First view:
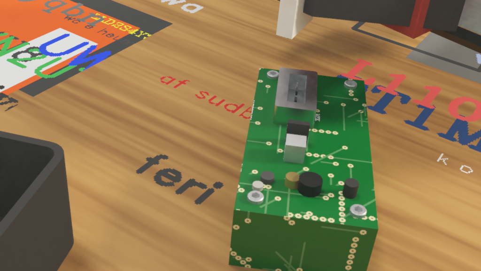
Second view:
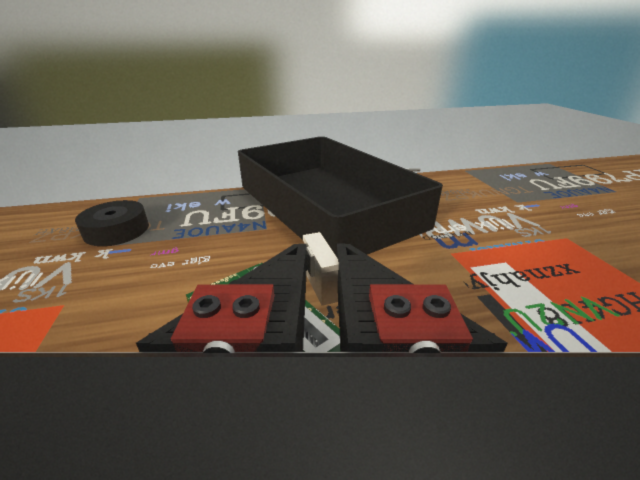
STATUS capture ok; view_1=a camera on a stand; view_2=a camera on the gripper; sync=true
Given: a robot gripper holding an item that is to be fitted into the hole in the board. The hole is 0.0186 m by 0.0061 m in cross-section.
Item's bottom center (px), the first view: [294, 27]
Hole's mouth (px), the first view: [297, 87]
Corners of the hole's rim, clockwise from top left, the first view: [289, 73], [306, 75], [305, 103], [286, 101]
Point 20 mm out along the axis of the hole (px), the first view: [305, 35]
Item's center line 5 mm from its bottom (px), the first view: [296, 13]
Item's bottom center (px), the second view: [320, 287]
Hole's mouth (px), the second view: [306, 328]
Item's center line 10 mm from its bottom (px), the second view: [320, 263]
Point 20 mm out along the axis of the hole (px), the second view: [305, 286]
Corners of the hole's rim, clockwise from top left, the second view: [285, 318], [298, 311], [328, 339], [315, 347]
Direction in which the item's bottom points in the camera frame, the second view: [0.00, 0.85, 0.53]
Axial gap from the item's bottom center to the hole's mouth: 0.020 m
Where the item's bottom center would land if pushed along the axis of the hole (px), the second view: [320, 330]
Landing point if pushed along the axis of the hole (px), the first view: [287, 80]
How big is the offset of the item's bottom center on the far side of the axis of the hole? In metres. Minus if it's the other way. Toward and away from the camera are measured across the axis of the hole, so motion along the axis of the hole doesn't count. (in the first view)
0.004
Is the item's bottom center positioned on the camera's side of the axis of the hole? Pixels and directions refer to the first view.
No
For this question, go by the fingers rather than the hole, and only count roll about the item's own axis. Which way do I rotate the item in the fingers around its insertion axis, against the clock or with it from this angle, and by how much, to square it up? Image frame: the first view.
With the clock, 19°
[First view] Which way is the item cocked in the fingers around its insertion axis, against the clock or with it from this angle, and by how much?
Against the clock, 19°
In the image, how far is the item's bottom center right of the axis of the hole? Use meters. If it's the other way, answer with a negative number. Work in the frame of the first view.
-0.004
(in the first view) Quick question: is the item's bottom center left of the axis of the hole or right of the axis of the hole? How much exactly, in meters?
0.004 m left
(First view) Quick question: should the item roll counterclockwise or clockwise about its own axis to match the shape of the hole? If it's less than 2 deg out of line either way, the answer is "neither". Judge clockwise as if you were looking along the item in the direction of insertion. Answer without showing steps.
Counterclockwise
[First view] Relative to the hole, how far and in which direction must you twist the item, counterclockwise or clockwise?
Twist it 21° counterclockwise.
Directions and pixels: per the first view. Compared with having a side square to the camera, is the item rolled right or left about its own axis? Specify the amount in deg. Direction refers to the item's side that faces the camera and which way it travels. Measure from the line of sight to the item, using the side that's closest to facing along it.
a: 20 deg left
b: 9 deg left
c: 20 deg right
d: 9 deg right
a
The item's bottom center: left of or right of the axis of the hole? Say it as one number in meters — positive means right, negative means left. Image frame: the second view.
0.005
